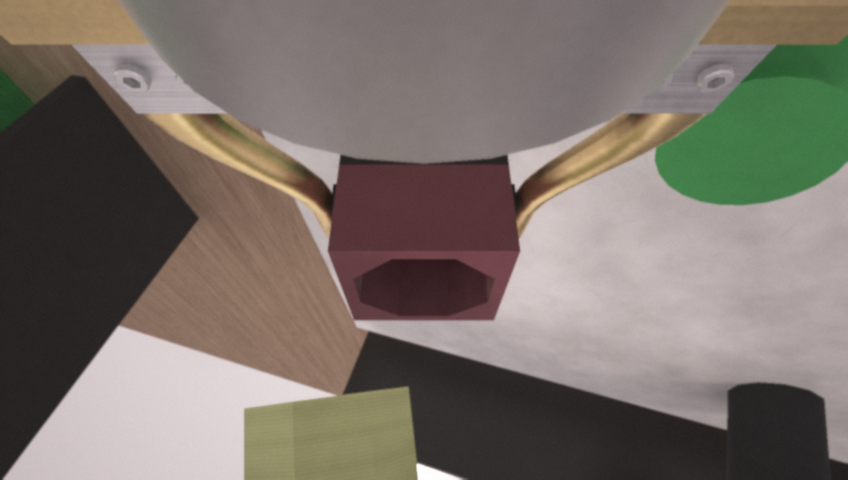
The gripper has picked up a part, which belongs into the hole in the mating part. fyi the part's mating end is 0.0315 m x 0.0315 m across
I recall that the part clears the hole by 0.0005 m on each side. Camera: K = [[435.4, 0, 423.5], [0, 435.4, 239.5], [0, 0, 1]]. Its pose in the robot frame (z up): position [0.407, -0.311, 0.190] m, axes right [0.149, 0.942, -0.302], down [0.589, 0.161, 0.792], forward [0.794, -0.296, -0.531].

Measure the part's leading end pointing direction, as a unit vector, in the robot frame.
[-0.32, -0.36, -0.87]

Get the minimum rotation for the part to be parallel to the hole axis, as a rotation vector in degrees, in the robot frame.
[5, -13, 3]

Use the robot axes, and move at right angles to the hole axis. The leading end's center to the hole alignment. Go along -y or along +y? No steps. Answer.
+y

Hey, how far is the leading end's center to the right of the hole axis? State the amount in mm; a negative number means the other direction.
-19.9

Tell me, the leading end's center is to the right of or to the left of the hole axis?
left

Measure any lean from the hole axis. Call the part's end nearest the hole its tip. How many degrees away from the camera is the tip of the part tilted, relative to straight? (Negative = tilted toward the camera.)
-12°

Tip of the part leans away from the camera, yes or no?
No

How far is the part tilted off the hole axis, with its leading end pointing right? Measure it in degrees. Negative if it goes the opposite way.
-9

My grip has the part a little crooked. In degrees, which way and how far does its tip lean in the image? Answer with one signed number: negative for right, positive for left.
9°
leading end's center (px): (329, 397)
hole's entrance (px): (423, 291)
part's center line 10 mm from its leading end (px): (332, 449)
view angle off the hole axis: 65°
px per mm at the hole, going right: 4.1
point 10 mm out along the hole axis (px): (423, 331)
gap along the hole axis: 25.0 mm
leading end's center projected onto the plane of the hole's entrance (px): (341, 288)
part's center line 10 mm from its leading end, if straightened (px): (323, 449)
